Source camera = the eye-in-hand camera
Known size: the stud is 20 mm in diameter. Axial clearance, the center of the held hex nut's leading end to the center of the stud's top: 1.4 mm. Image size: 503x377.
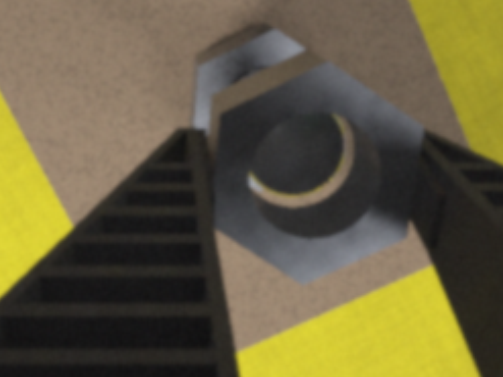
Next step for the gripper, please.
It's lined up and straight, so push it straight on.
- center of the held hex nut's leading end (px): [295, 151]
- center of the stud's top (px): [294, 147]
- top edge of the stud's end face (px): [296, 98]
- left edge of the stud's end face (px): [244, 147]
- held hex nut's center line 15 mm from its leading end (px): [312, 173]
